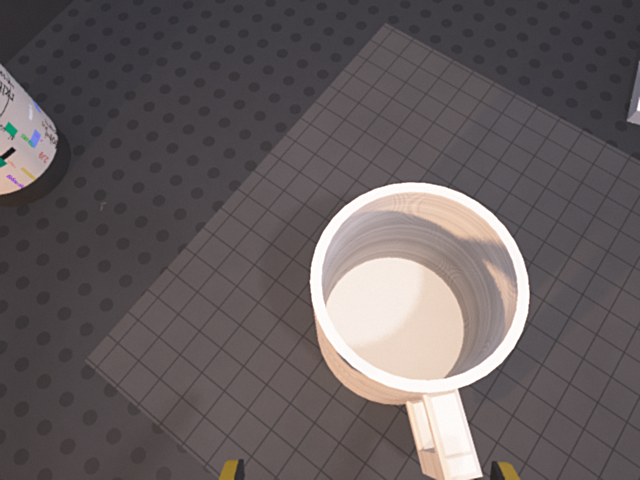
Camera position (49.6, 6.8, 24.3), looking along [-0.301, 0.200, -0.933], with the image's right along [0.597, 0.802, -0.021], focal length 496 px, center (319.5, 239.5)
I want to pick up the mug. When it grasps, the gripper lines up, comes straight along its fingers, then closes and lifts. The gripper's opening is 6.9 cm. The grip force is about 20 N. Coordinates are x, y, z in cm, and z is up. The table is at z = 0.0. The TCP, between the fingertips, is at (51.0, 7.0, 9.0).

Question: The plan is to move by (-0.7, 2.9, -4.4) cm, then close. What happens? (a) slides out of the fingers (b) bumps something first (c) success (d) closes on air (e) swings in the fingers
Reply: c

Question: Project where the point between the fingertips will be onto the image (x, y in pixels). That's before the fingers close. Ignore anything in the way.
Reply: (406, 394)

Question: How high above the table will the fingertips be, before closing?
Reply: 4.6 cm

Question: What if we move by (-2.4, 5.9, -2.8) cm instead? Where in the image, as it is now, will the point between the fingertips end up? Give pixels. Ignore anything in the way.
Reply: (445, 302)

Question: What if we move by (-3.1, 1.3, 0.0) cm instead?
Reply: (337, 351)

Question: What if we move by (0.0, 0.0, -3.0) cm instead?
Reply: (360, 462)

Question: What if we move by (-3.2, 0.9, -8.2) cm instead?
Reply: (327, 381)

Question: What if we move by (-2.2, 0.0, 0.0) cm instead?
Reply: (321, 403)

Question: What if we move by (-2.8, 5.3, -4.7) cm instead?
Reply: (417, 314)
